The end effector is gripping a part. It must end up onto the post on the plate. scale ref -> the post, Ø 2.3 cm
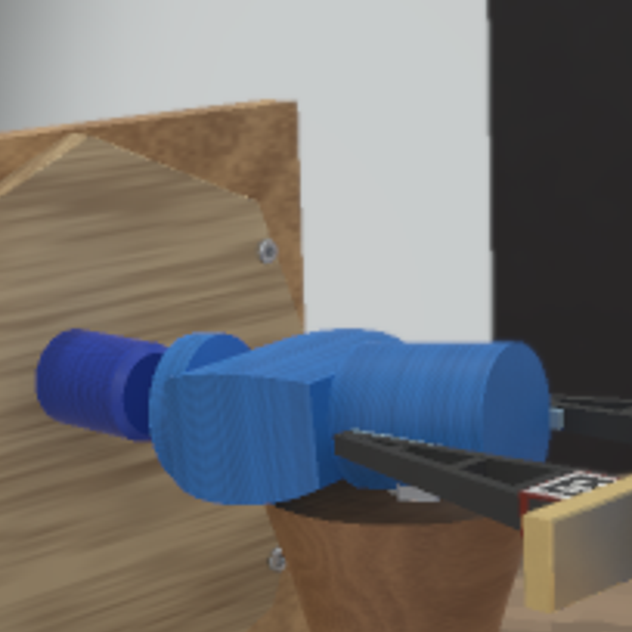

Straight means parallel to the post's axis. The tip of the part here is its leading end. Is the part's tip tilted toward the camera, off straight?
Yes.
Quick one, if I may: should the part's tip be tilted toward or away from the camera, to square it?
Away
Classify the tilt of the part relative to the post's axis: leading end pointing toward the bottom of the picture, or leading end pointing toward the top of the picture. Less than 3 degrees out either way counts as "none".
down
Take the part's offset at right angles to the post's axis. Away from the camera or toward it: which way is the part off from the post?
away
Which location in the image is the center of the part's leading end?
(193, 409)
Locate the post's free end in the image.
(154, 393)
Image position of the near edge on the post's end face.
(124, 387)
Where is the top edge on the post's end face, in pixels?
(163, 353)
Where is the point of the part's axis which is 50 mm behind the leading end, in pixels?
(386, 415)
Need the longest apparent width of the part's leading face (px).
152 px
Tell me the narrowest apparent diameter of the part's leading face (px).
88 px
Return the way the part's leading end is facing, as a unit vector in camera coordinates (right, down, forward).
[-0.81, 0.00, 0.59]
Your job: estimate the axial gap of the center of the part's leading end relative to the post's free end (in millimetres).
10 mm
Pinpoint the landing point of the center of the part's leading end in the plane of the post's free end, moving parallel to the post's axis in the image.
(165, 403)
